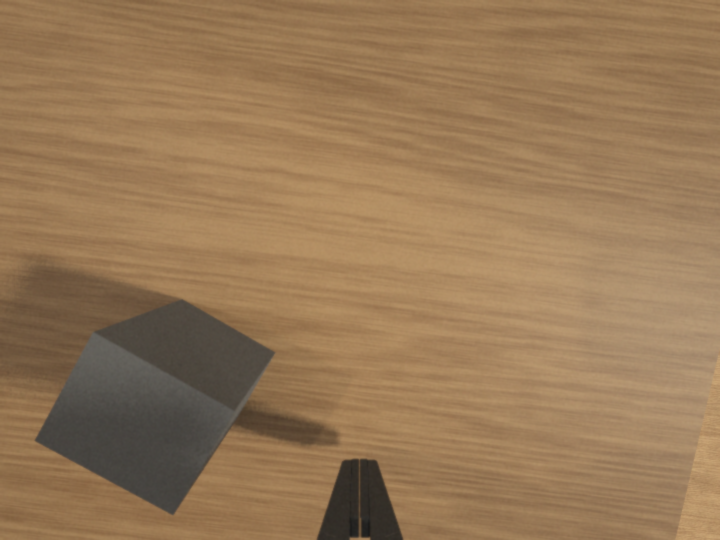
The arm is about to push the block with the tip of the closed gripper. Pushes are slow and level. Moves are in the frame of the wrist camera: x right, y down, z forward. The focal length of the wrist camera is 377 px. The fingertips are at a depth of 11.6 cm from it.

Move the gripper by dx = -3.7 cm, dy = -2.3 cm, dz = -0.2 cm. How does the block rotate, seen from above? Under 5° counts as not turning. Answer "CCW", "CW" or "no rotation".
no rotation
